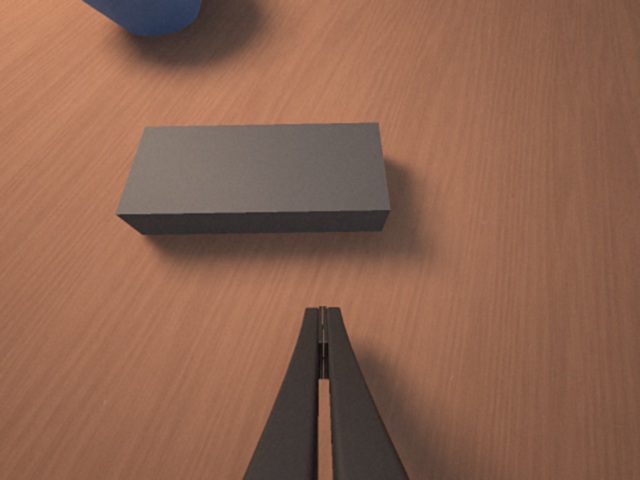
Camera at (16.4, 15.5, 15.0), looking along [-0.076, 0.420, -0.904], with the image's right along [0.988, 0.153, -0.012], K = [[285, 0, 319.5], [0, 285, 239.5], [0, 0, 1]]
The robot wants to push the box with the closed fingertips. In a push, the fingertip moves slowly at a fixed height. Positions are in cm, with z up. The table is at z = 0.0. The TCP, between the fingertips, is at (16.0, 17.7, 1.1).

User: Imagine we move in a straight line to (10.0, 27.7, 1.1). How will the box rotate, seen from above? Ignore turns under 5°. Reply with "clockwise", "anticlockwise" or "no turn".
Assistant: anticlockwise

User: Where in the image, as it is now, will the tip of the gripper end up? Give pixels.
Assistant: (252, 147)
